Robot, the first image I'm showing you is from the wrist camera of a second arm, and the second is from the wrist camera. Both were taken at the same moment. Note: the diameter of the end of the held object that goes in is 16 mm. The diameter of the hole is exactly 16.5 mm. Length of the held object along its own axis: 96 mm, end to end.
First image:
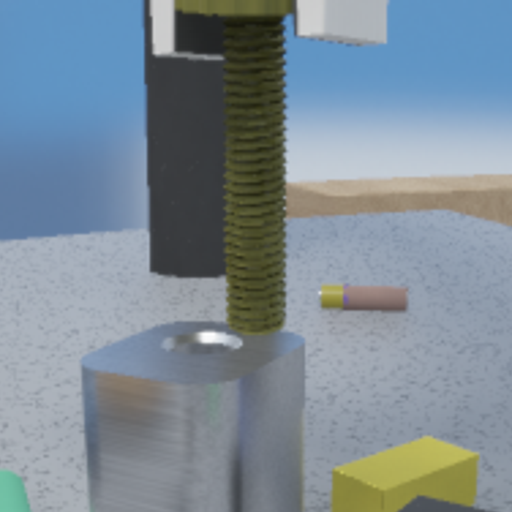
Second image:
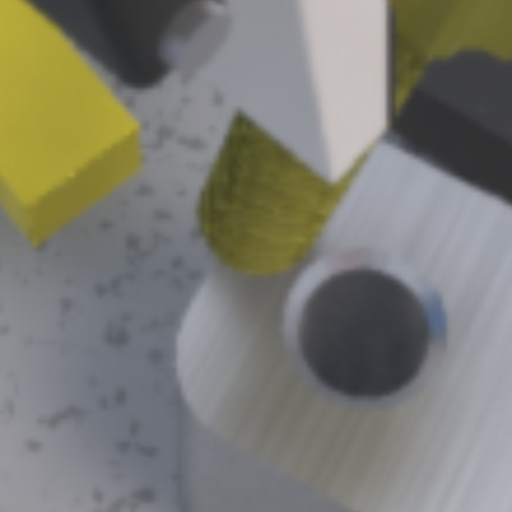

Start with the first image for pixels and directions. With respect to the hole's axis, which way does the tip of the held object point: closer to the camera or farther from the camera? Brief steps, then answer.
If it were straight, the held object would be seen about 76° from end-on
It's seen about 66° from end-on
Its top leans 76 - 66 = 10° closer to the camera, so its tip points farther from the camera
Answer: Farther

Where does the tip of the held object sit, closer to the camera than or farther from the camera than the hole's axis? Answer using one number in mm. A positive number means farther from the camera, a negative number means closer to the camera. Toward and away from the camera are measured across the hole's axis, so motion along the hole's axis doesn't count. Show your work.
The first image: tip at x=256, y=324, hole at x=202, y=342
The second image: tip at x=256, y=218, hole at x=365, y=327
Let g be the gap along the axis, d the offset away from the first image's camera, and s the offset to the right in the first image
s ≈ 13.9 mm
In the first image it looks 4.6 mm out along the axis: 0.97 g + 0.26 d - 0.01 s = 4.6
In the second image it looks -16.8 mm across the axis (right is positive): -0.95 d - 0.31 s = -16.8
Solving: g = 1.4 mm, d = 13.1 mm
Answer: 13.1
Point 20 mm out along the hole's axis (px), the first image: x=200, y=264
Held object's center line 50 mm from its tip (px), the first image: x=255, y=138
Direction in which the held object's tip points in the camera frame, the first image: [0.02, 0.89, 0.45]
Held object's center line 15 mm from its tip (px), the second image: x=281, y=171
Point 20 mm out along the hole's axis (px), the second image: x=380, y=270
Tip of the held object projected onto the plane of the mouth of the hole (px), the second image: x=256, y=222
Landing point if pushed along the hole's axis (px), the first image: x=256, y=329

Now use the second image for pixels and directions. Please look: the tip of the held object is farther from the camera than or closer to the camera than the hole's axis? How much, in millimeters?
Farther, 10.9 mm
